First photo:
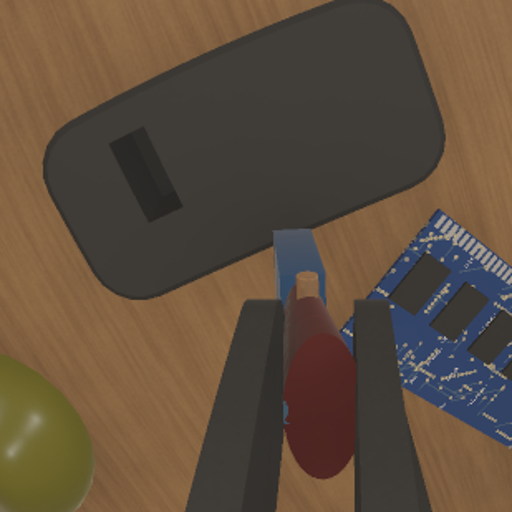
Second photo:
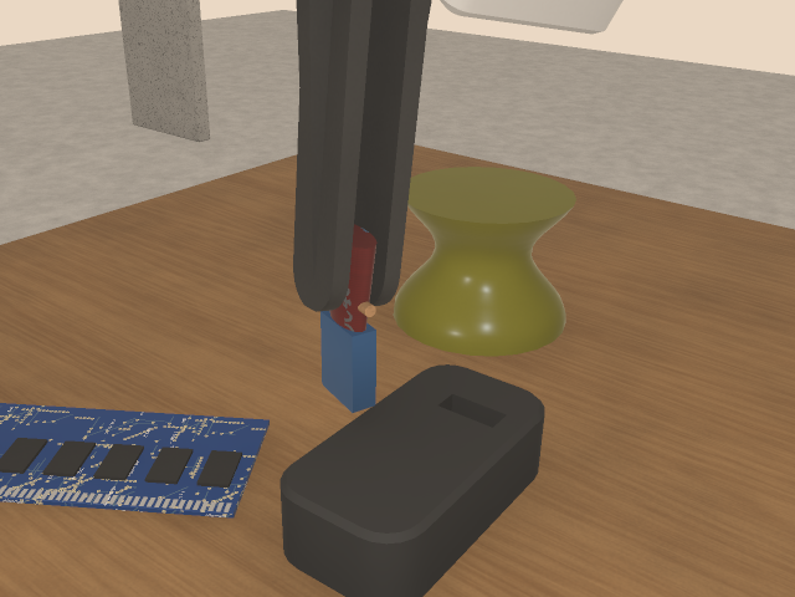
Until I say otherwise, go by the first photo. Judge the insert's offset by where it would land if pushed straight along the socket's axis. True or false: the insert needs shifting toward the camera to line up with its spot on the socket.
True

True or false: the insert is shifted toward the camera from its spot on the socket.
False

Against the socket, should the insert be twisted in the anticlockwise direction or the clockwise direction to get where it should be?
anticlockwise

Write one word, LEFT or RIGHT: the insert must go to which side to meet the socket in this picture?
LEFT

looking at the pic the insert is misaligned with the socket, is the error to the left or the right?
to the right
